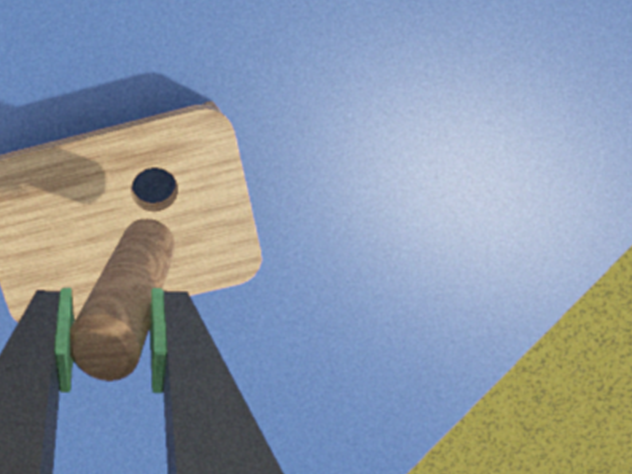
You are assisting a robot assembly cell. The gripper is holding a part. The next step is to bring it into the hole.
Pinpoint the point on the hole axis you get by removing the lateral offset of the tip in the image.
[159, 219]
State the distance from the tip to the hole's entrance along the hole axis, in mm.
24.1
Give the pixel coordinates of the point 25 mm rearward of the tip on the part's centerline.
[131, 283]
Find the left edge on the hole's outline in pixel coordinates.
[130, 192]
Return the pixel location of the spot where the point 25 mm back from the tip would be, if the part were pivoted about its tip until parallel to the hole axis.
[154, 284]
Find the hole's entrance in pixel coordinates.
[154, 189]
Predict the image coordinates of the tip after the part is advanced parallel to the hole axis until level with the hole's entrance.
[146, 208]
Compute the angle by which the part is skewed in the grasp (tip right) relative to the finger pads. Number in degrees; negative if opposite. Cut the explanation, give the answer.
13
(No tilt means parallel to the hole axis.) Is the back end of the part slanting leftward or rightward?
It slants leftward.
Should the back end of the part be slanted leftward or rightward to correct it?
It should be slanted rightward.
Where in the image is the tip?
[149, 240]
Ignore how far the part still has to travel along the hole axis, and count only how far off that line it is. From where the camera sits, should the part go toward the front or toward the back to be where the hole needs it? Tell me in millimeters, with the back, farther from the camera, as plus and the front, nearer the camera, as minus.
-6.1 mm
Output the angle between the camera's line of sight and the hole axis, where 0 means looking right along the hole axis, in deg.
20
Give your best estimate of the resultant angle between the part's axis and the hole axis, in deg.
13
